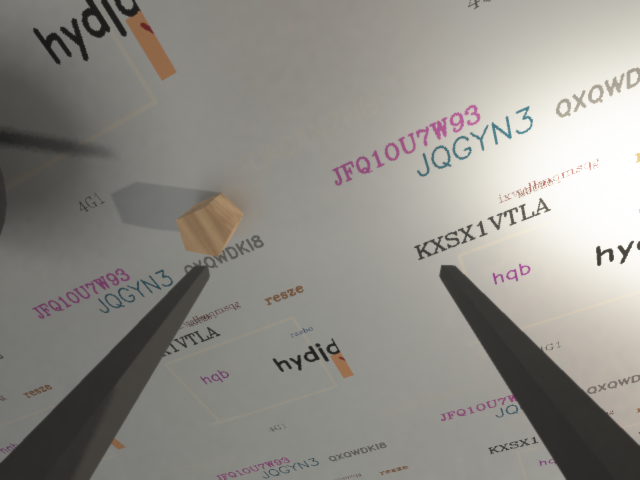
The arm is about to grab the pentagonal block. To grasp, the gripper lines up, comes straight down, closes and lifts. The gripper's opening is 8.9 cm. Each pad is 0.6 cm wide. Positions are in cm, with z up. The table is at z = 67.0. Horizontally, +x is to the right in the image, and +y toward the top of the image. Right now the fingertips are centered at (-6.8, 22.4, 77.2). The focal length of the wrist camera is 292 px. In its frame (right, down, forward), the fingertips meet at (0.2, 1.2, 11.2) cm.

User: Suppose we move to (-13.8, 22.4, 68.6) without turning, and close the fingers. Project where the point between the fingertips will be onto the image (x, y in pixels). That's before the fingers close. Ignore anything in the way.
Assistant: (215, 200)

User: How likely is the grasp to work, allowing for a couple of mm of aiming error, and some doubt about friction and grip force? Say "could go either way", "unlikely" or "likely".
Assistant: unlikely
